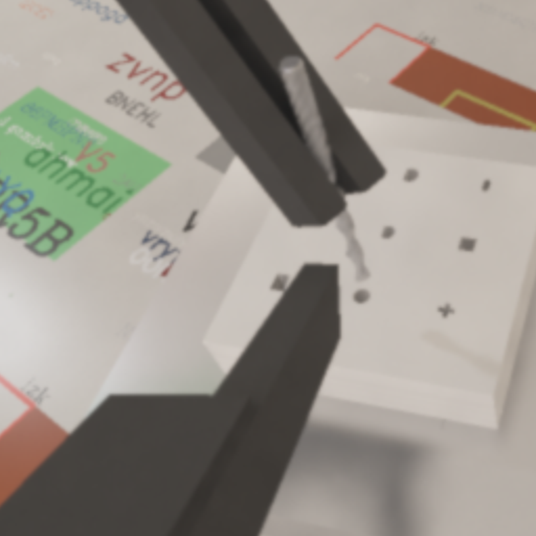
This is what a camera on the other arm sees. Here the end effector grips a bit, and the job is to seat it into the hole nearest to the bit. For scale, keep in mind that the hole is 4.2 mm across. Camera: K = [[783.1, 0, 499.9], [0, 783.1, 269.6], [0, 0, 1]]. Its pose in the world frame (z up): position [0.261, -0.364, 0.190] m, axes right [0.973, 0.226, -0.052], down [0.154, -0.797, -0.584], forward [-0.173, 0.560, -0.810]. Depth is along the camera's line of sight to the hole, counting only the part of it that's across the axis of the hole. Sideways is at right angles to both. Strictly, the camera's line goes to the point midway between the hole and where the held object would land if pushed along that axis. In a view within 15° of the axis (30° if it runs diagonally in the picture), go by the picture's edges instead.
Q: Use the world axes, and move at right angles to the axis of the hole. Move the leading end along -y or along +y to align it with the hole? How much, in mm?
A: +y, 2 mm
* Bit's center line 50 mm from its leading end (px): [305, 109]
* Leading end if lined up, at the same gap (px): [352, 269]

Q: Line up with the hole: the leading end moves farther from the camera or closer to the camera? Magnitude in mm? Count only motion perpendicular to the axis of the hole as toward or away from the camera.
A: Farther, 3 mm

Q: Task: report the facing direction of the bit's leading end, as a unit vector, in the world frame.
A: [0.00, 0.00, -1.00]

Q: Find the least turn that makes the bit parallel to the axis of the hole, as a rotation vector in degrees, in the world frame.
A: [0, 0, 0]
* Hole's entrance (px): [361, 296]
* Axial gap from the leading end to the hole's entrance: 11 mm
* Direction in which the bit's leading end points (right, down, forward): [0.05, 0.58, 0.81]
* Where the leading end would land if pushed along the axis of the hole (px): [371, 304]
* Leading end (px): [362, 277]
